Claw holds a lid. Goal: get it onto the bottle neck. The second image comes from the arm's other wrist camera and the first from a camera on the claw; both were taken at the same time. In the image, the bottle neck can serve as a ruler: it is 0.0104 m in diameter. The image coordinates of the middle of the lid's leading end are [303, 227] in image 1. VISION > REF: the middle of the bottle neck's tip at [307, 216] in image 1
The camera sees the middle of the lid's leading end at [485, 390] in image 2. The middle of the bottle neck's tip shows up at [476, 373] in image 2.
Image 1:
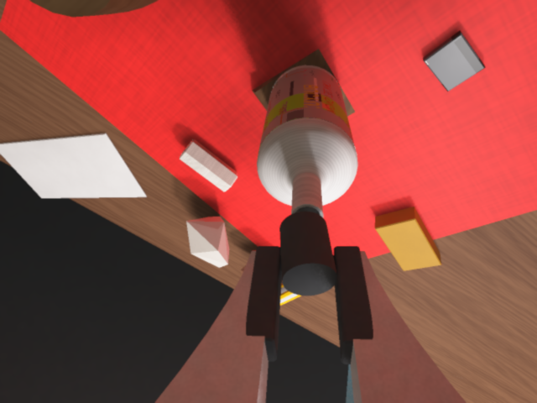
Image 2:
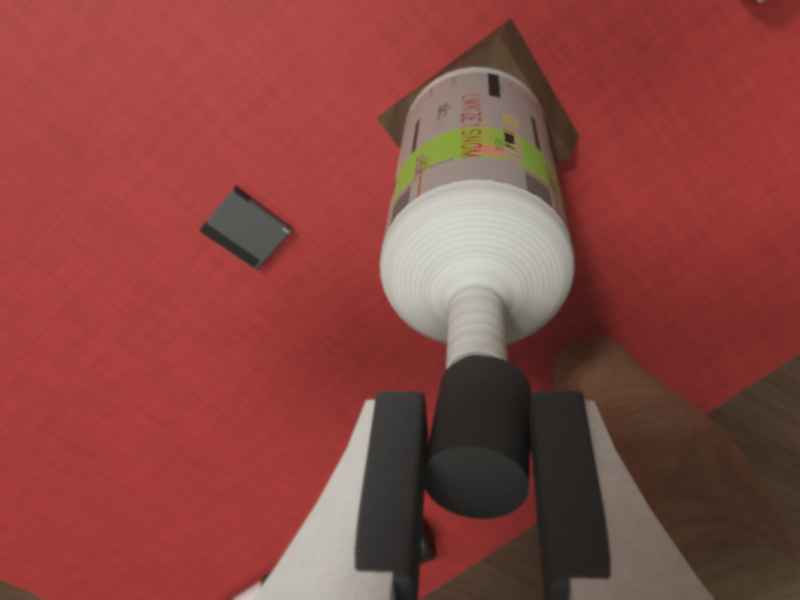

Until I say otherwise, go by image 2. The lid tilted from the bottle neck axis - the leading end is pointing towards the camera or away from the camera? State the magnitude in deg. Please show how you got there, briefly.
If it were straight, the lid would be seen about 45° from end-on
It's seen about 42° from end-on
Its back end leans 45 - 42 = 3° towards the camera, so its leading end points away from the camera
So: 3 degrees away
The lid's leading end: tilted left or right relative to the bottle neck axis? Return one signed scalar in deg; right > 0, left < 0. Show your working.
Leading end at [485, 390]
10 mm back along its center line: [480, 434]
If it were straight, that would be at [486, 437]
The difference has a component of 6.0 px left
At about 6.65 px/mm, that's 6.0 / 6.65 = 0.9 mm
Its back end leans asin(0.9 / 10) = 5° that way, so its leading end points right
So: 5
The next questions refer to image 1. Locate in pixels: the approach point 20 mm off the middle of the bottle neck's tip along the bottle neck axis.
[307, 264]
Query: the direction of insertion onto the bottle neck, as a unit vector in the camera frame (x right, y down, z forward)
[0.08, -0.62, 0.78]
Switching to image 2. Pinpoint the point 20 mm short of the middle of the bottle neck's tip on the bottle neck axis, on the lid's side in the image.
[478, 469]
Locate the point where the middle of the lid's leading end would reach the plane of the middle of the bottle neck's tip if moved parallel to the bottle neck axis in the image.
[484, 370]
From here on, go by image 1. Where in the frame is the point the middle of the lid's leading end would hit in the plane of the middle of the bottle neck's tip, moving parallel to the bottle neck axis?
[303, 218]
